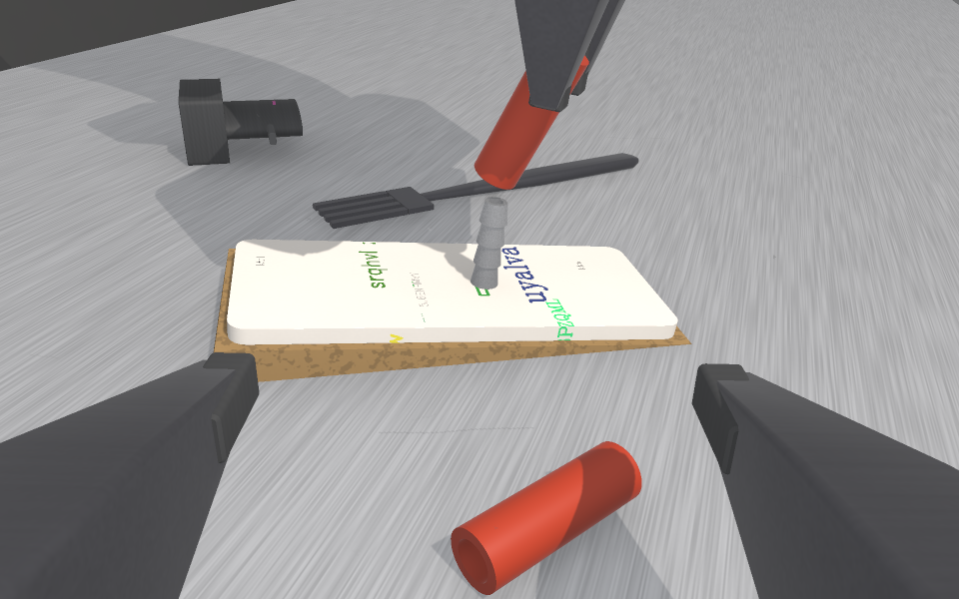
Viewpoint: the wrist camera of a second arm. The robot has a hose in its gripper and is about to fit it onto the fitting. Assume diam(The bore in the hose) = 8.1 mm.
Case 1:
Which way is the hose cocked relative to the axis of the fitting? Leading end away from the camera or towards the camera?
away
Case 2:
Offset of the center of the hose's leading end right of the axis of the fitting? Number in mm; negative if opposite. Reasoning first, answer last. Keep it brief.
Leading end at (494, 175), fitting at (496, 201)
Gap along the axis ≈ 5.2 mm
Pushed straight on, it lands at (491, 193)
Its miss has a component of 5.7 px left
Scale that way ≈ 3.81 px/mm
Offset = 5.7 / 3.81 = 1.5 mm
=> -1.5
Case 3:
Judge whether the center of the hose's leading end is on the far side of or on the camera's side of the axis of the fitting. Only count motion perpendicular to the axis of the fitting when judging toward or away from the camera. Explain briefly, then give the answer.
Leading end at (494, 175), fitting at (496, 201)
Gap along the axis ≈ 5.2 mm
Pushed straight on, it lands at (491, 193)
Its miss has a component of 7.0 px away from the camera
Scale that way ≈ 1.39 px/mm
Offset = 7.0 / 1.39 = 5.0 mm
=> far side
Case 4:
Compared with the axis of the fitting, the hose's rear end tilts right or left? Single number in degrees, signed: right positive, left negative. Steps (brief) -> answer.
Leading end at (494, 175)
20 mm back along its center line: (531, 111)
If it were straight, that would be at (505, 99)
The difference has a component of 27.1 px right
At about 4.03 px/mm, that's 27.1 / 4.03 = 6.7 mm
Its rear end leans asin(6.7 / 20) = 20° that way, so its leading end points left
=> 20
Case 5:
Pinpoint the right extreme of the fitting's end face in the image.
(507, 203)
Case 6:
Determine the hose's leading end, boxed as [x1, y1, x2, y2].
[473, 160, 514, 190]
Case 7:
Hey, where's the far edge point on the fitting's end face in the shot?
(496, 197)
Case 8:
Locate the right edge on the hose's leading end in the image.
(514, 185)
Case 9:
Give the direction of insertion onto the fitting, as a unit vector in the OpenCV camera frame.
[-0.13, 0.86, 0.49]
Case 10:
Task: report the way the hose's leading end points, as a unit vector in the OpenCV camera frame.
[-0.44, 0.69, 0.57]
